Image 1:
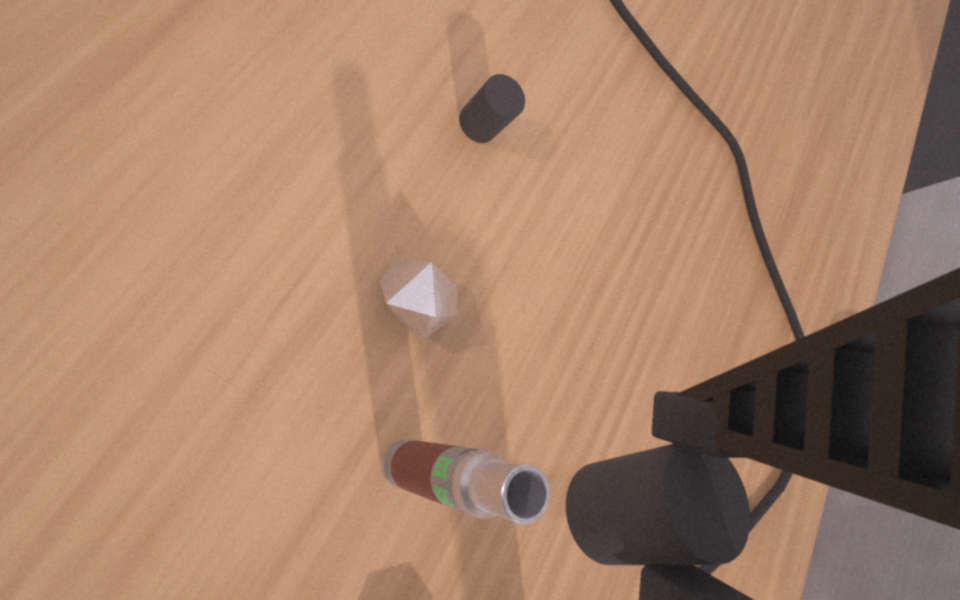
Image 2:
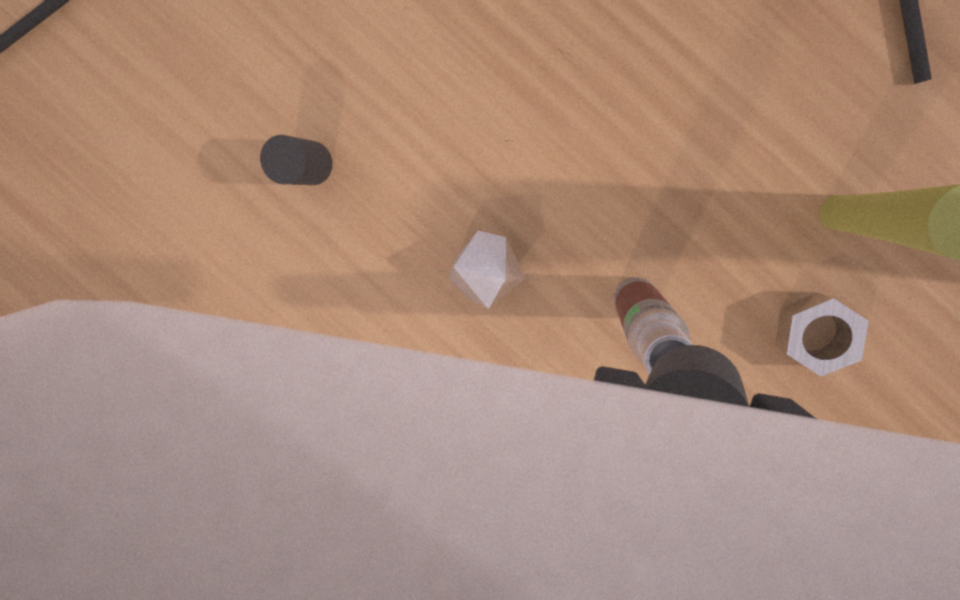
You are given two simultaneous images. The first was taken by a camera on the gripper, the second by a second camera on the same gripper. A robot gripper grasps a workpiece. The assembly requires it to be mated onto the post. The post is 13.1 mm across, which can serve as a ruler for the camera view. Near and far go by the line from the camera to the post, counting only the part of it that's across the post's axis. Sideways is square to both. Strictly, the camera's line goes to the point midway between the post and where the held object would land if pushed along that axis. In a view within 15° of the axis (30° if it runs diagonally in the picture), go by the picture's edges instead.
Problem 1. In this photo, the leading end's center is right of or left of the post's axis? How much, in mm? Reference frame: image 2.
Right, 1.2 mm

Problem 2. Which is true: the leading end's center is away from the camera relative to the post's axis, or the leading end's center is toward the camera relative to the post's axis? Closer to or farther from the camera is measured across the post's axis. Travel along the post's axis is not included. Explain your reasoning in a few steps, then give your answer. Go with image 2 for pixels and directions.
Image 2: leading end at (694, 388), post at (671, 360)
Image 1: leading end at (604, 512), post at (526, 494)
Let g be the gap along the axis, d the offset away from image 2's camera, and s the offset to the right in image 2
s ≈ 1.2 mm
In image 2 it looks 7.2 mm out along the axis: 0.32 g + 0.95 d - 0.01 s = 7.2
In image 1 it looks 15.1 mm out along the axis: 0.52 g - 0.47 d + 0.71 s = 15.1
Solving: g = 26.3 mm, d = -1.3 mm
Answer: Toward

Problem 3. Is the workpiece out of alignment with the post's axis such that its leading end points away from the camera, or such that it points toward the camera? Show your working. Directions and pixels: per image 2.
Leading end at (694, 388)
10 mm back along its center line: (693, 401)
If it were straight, that would be at (704, 406)
The difference has a component of 9.2 px toward the camera
At about 5.08 px/mm, that's 9.2 / 5.08 = 1.8 mm
Its back end leans asin(1.8 / 10) = 10° that way, so its leading end points away from the camera
Answer: Away

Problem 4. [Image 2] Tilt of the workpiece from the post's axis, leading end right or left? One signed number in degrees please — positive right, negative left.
8
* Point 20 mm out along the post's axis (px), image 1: (577, 507)
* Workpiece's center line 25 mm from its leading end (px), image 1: (706, 499)
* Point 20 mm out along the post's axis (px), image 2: (686, 386)
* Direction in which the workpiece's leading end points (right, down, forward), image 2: [0.37, -0.09, 0.93]
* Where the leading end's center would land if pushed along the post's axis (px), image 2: (673, 354)
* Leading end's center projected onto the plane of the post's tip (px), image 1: (533, 494)

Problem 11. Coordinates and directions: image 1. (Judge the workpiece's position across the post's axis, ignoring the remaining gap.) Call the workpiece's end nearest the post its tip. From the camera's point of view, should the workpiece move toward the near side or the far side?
Toward the near side.

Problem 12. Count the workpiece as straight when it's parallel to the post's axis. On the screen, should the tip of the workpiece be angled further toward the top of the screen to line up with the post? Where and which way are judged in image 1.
Yes
